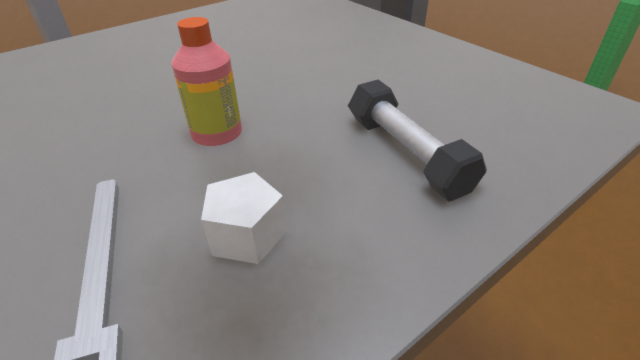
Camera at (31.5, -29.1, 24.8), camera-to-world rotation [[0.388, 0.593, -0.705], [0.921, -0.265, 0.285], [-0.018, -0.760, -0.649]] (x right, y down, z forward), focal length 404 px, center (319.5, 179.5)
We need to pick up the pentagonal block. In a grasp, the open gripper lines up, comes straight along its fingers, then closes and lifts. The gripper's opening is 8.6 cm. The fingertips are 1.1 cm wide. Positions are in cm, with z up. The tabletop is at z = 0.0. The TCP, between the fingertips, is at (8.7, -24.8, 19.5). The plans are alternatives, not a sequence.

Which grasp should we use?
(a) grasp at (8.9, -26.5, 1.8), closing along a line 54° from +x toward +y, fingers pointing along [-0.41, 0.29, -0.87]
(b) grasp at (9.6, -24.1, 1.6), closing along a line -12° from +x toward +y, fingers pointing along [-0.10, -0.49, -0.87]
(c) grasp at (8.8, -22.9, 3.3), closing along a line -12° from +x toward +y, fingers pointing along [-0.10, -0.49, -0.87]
(a)

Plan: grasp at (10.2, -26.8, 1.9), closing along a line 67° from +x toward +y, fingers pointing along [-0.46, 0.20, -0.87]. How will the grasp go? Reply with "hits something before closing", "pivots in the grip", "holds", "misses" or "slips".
holds

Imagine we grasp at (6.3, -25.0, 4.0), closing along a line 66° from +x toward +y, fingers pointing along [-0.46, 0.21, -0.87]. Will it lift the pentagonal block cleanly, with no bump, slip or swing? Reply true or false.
false
